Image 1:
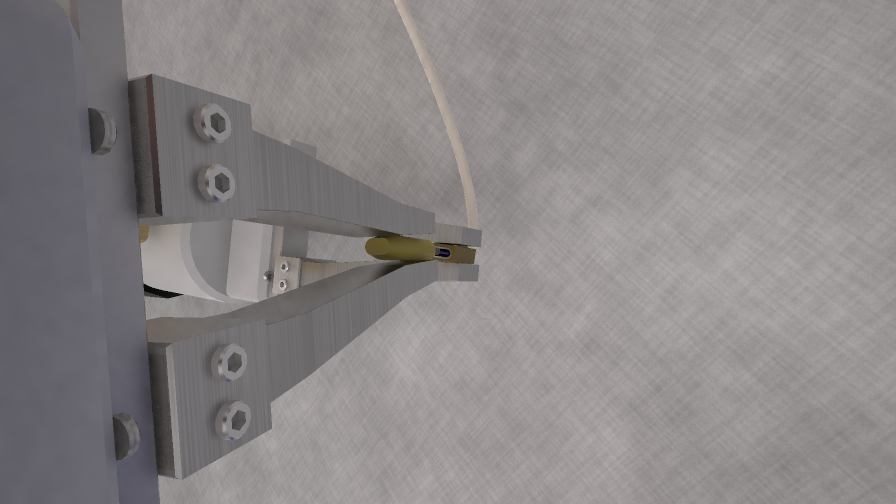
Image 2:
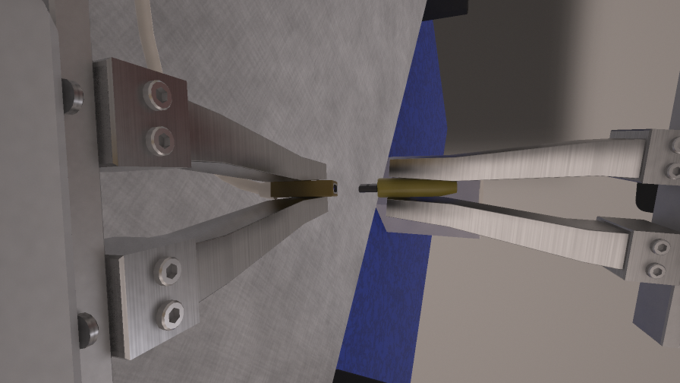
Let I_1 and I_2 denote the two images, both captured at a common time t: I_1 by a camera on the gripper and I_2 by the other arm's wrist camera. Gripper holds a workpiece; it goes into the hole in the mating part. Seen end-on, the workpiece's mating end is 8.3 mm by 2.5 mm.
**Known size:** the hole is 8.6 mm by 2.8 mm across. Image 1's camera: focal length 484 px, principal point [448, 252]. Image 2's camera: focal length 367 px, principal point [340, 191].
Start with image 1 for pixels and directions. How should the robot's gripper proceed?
Twist the workpiece 10.0° clockwise, as seen from its rear end. Then slide it straight in.
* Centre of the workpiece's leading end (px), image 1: [428, 251]
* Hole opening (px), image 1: [438, 252]
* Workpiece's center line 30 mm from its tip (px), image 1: [387, 247]
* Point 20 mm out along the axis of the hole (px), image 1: [415, 249]
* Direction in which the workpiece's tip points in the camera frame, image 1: [0.35, 0.04, 0.94]
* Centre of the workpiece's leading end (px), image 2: [359, 188]
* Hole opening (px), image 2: [335, 188]
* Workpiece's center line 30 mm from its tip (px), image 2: [440, 186]
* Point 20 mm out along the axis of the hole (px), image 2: [387, 187]
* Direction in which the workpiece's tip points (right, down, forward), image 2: [-0.99, 0.02, 0.14]
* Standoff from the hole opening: 9.4 mm
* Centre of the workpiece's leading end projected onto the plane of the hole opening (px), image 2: [335, 188]
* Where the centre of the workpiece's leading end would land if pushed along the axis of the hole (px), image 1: [439, 252]

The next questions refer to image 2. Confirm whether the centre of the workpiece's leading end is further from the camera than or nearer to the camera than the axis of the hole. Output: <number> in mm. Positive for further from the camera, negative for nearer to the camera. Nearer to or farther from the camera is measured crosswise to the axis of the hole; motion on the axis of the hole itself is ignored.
0.1
